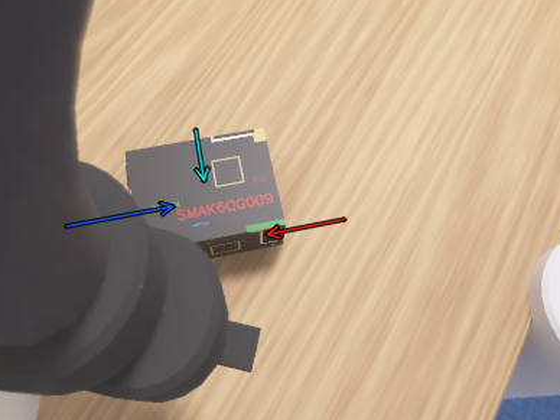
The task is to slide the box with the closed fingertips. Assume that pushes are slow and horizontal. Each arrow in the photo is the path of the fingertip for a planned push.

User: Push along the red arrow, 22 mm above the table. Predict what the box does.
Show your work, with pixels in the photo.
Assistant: The push goes from (344, 219) to (267, 234).
In the photo, it goes mostly left.
The center of mass is at (205, 199).
The push's line passes below the center of mass.
Pushing left, below the center of mass, turns it clockwise.
Answer: It slides, and turns clockwise by about 10° (seen from above).
